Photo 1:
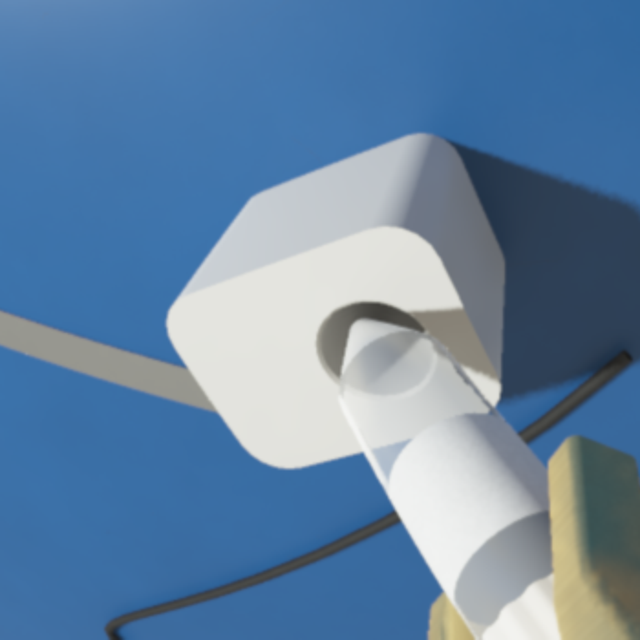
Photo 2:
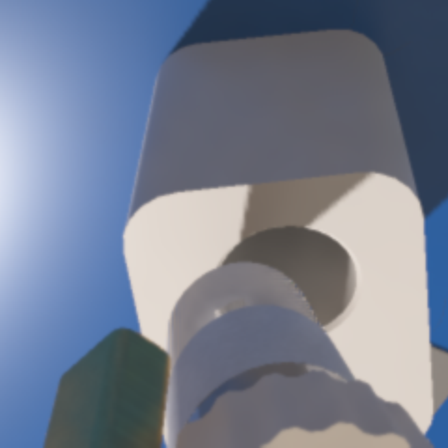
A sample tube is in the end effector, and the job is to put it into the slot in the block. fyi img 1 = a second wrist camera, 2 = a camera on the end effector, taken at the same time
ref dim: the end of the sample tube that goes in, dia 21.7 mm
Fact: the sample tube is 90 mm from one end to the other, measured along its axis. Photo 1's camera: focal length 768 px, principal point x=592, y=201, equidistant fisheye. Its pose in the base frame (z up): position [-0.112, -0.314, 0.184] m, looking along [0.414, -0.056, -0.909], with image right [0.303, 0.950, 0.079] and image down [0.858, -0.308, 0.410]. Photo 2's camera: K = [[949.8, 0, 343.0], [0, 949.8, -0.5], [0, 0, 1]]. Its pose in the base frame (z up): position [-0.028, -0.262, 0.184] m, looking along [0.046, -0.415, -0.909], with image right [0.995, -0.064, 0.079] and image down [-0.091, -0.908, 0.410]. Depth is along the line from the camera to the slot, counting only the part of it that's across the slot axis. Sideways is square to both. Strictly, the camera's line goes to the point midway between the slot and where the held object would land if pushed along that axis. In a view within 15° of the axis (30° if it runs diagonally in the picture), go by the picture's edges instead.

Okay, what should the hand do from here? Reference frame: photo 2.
Swing the sample tube's tail end 6° left and 28° away from the camera, pivoting on its leading end. Move the sample tube 10 mm right and 2 mm away from the camera. Then guide it straight in.
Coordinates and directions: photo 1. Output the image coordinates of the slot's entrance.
x=375, y=352
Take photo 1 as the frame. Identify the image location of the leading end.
x=363, y=330
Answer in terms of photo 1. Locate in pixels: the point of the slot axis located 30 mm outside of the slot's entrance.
x=350, y=449
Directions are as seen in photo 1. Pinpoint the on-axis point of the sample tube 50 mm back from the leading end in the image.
x=472, y=493
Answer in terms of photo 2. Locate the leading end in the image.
x=231, y=304
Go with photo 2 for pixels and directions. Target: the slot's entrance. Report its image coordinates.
x=287, y=286
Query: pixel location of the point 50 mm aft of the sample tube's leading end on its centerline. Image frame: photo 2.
x=263, y=414
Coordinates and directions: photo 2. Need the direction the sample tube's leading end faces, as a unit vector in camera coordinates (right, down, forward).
[-0.19, 0.06, 0.98]
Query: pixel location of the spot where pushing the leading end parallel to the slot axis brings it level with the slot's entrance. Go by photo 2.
x=232, y=278
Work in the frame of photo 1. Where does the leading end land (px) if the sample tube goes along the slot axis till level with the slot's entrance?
x=368, y=313
